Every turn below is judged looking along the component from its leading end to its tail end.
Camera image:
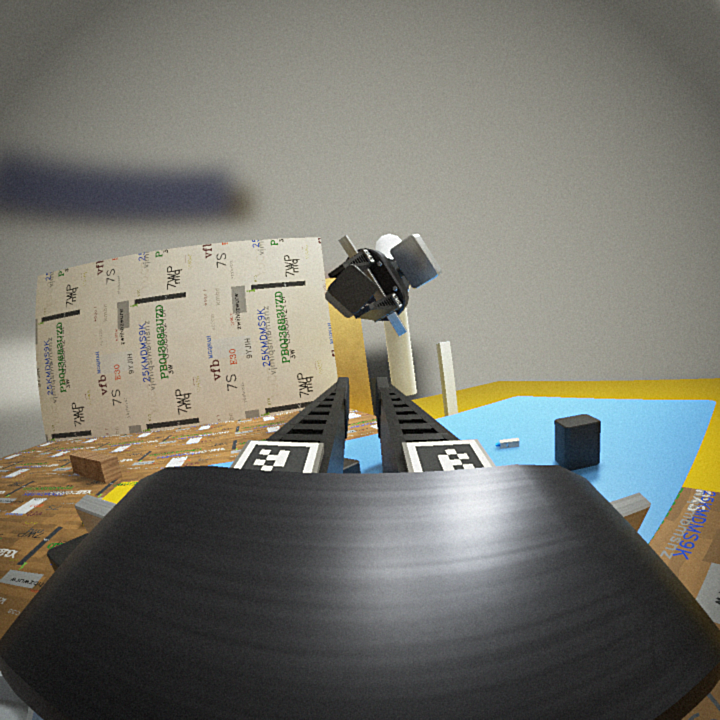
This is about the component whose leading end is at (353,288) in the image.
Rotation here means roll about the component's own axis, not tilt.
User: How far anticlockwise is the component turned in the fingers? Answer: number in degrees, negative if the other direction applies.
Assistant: 15.7
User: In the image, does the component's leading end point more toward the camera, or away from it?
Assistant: Toward
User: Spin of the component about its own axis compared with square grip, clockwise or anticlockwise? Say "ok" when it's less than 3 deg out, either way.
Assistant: Anticlockwise
